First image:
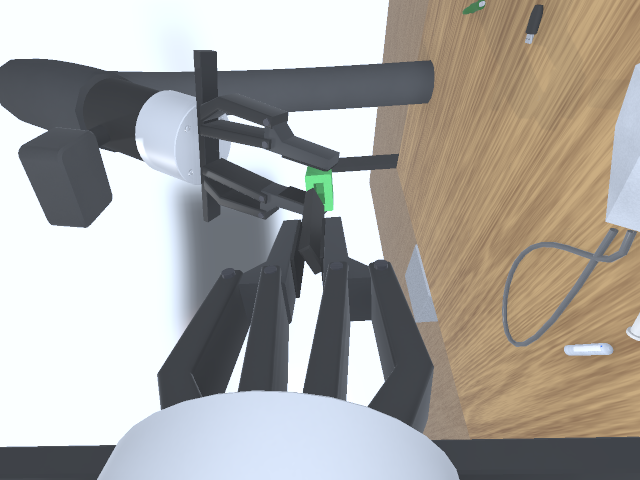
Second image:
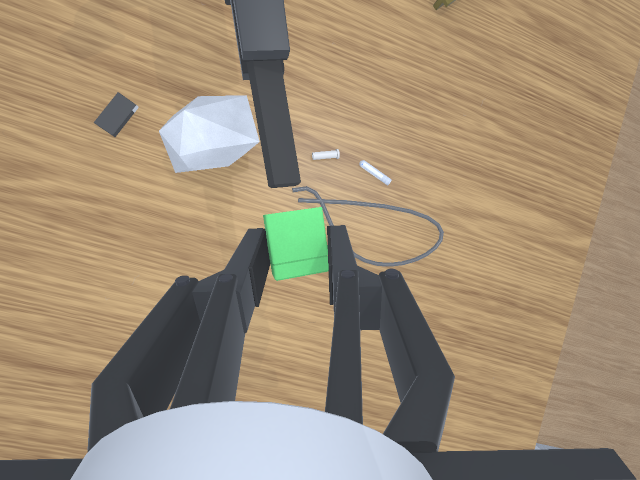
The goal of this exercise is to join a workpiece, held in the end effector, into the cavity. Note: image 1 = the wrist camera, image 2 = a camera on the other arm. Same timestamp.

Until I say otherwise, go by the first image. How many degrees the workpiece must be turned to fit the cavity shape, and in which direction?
24° clockwise
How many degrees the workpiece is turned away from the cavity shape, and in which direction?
24° counterclockwise
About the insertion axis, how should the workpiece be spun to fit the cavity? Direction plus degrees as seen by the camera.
CW 24°
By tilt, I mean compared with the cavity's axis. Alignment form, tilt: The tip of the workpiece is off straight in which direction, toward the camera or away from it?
The tip is off straight by 2° away from the camera.
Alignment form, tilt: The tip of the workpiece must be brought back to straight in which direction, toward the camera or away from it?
The tip must be brought back 2° toward the camera.
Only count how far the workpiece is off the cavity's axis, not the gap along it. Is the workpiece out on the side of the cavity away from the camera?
No
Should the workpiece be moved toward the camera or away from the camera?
away from the camera
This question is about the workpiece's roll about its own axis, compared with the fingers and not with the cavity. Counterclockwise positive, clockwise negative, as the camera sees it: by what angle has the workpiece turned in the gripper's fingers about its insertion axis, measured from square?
24°
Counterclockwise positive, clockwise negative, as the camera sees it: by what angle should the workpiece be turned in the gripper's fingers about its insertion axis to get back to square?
-24°
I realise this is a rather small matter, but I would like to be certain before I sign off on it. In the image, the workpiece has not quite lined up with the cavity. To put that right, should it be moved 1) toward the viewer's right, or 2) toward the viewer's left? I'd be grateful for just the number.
1
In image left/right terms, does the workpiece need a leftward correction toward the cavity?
No
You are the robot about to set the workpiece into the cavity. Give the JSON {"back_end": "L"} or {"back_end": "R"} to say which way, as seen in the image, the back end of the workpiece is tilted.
{"back_end": "R"}
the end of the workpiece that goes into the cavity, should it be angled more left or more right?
right
